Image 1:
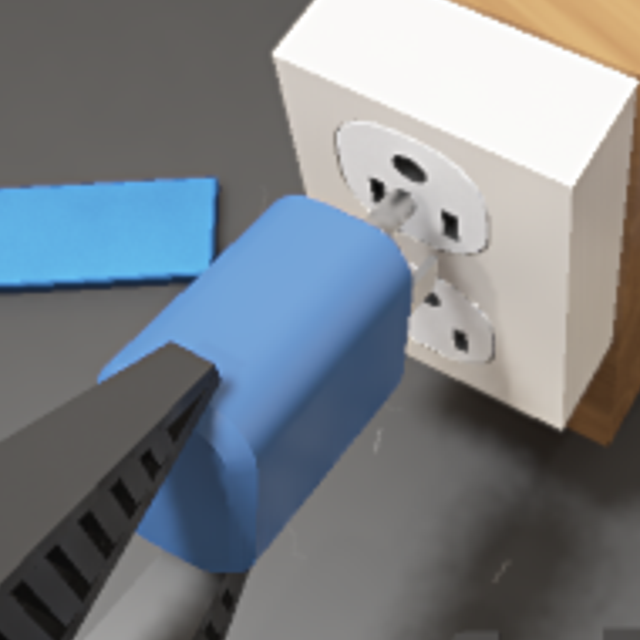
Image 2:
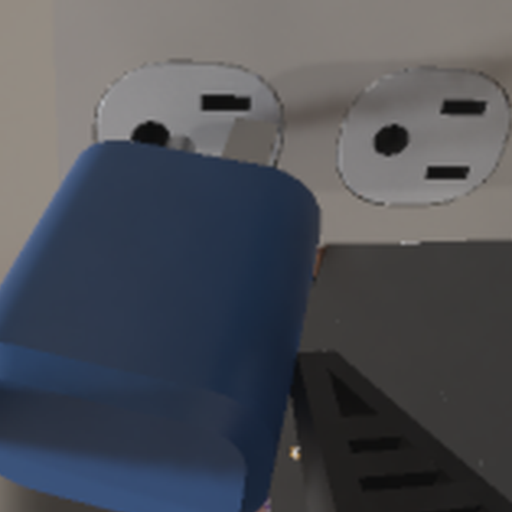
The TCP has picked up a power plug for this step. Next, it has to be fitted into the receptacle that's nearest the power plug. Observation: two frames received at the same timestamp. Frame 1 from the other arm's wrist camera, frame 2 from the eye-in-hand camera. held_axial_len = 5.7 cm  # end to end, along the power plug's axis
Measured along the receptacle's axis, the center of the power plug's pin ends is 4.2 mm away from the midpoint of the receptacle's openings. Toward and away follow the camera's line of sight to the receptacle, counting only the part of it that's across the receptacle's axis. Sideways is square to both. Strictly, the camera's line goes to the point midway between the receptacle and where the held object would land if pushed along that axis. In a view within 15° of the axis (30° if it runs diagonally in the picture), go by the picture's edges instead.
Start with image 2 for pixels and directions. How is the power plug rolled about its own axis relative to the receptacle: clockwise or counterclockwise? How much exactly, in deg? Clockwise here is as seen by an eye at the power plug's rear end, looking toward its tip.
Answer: 0 deg
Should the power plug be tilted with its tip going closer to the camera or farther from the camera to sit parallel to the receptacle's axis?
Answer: Closer
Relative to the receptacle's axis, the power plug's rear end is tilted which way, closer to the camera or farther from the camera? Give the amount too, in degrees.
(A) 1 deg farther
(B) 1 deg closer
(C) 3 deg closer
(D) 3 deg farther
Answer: C
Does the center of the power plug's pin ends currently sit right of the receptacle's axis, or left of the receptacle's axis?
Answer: Right
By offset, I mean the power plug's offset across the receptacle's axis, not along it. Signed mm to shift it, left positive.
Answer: 4.3 mm
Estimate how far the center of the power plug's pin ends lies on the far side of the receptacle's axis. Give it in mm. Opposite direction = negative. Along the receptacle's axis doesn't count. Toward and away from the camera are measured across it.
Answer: 0.5
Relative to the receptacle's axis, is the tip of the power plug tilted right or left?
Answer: Right
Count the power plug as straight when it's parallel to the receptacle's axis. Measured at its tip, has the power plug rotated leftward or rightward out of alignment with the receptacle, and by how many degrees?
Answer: Rightward, 17°
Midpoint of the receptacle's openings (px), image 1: [412, 191]
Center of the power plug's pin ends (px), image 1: [400, 228]
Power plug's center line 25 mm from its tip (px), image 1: [308, 329]
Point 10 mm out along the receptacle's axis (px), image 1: [377, 241]
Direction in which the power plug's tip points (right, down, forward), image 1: [0.45, -0.57, 0.69]
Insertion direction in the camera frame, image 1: [0.47, -0.75, 0.46]
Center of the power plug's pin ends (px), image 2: [220, 153]
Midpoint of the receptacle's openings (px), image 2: [189, 138]
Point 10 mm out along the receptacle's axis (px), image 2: [192, 177]
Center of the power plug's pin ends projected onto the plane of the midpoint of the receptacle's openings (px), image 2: [217, 137]
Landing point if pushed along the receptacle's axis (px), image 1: [415, 207]
